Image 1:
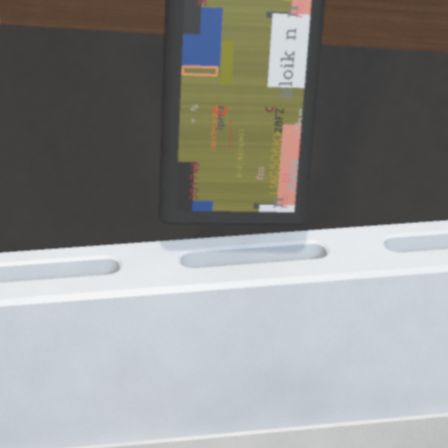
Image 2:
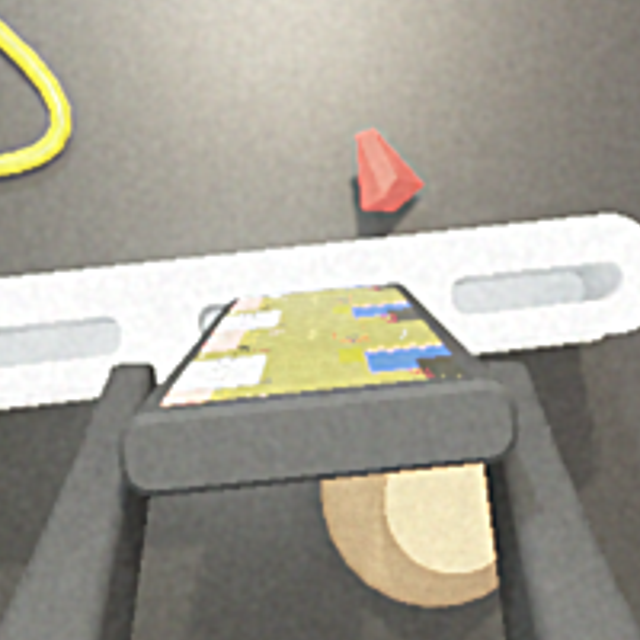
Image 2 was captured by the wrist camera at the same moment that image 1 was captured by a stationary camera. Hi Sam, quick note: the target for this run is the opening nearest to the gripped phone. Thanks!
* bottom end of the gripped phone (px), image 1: (232, 220)
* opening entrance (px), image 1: (253, 253)
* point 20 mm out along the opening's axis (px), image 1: (254, 199)
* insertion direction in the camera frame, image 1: [0.01, 0.84, 0.54]
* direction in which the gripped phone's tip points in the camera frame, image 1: [-0.06, 0.92, 0.39]
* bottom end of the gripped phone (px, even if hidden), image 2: (318, 308)
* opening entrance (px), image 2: (288, 315)
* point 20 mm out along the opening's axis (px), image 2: (291, 311)
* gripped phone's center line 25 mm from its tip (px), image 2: (318, 320)
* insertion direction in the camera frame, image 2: [-0.07, 0.13, 0.99]
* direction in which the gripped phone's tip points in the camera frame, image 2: [0.00, -0.04, 1.00]
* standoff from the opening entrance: 13.0 mm
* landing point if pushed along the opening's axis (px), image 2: (315, 311)
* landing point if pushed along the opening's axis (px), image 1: (232, 255)
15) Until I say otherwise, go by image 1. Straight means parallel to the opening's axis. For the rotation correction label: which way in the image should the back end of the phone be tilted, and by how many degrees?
Left, 3°
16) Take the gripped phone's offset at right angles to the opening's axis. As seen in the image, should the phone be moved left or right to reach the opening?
Right
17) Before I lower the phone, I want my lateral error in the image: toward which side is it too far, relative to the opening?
The left.
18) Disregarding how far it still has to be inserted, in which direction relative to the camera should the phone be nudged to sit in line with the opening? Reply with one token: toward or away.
away
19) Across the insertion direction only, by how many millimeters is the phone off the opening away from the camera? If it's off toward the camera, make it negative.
-1.2 mm
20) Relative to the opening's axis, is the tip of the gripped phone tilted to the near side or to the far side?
near side
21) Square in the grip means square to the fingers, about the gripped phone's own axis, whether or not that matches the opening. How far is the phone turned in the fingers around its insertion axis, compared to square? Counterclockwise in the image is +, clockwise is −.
6°
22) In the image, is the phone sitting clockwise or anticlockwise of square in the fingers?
anticlockwise
